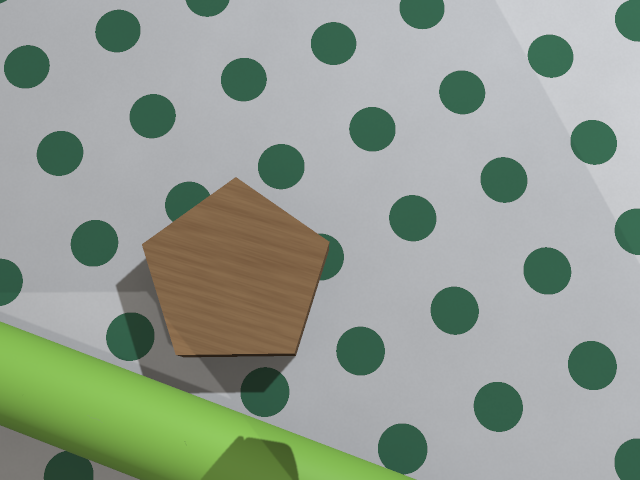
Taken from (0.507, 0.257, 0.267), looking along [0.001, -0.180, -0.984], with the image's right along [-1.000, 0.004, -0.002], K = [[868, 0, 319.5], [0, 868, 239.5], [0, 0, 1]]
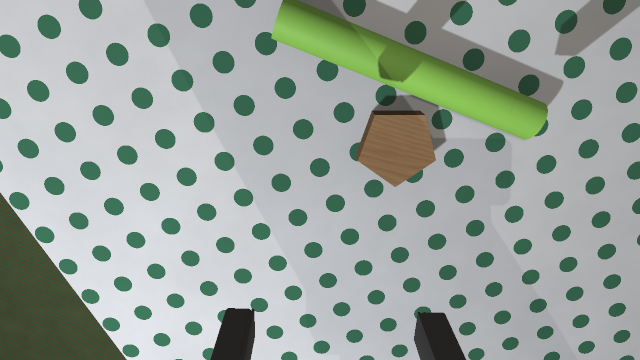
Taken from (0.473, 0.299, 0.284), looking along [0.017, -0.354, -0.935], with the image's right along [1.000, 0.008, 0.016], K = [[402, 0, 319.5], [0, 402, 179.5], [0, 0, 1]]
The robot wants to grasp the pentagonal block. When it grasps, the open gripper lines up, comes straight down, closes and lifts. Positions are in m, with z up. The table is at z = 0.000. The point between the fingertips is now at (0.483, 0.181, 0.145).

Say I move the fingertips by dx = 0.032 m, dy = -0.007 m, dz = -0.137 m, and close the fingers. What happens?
The fingers miss it, and close on air.

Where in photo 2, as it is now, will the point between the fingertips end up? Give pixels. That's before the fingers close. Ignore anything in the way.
(368, 205)

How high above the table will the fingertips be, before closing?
0.007 m

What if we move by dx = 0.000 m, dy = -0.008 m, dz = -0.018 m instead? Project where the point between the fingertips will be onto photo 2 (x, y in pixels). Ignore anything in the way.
(333, 310)

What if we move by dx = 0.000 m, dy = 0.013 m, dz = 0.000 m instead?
(336, 298)

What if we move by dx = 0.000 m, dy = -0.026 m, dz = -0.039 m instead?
(330, 313)
